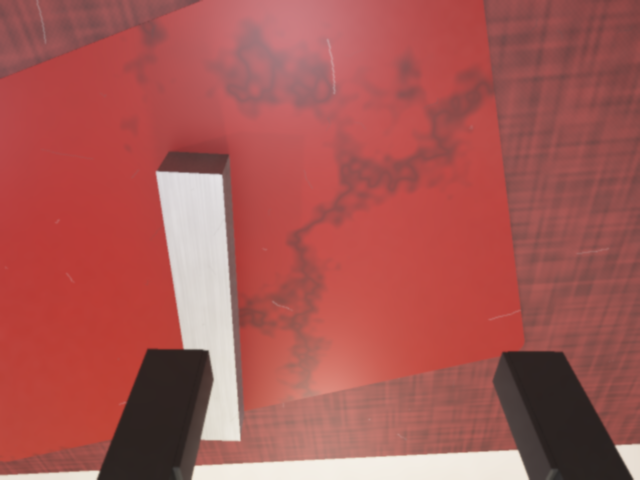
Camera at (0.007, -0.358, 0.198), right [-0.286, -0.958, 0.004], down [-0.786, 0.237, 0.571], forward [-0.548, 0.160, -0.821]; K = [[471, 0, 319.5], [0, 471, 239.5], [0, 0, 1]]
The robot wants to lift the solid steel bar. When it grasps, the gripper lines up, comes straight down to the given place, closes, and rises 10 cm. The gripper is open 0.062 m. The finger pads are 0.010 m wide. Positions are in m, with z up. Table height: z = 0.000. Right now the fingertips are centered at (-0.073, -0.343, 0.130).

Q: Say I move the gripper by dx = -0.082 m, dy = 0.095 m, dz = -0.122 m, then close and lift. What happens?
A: It's held firmly, and lifts cleanly.

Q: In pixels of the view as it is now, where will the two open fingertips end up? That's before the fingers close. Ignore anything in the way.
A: (155, 318) and (266, 319)

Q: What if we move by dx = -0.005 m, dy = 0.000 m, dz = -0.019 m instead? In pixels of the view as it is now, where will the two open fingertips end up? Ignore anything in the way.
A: (234, 319) and (475, 321)

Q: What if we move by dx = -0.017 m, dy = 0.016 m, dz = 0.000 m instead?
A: (178, 422) and (434, 423)
